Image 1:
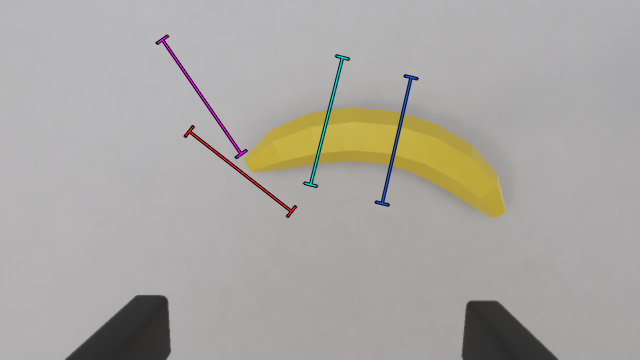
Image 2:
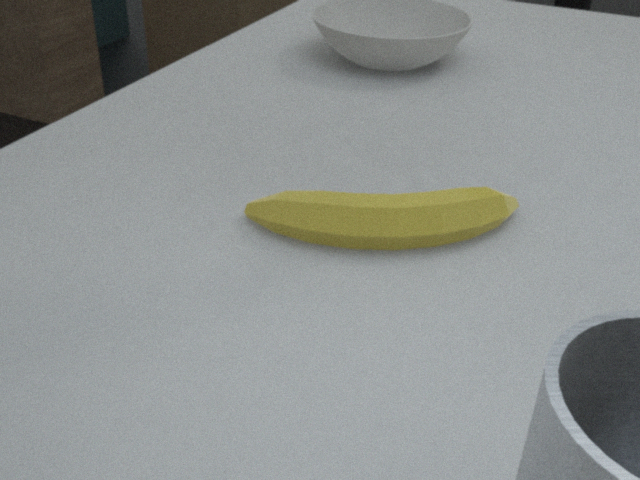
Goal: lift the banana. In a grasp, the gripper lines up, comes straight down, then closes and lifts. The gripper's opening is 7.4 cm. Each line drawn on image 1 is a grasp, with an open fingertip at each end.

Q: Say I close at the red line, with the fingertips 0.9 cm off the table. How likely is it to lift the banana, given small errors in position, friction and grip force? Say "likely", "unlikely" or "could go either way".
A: unlikely
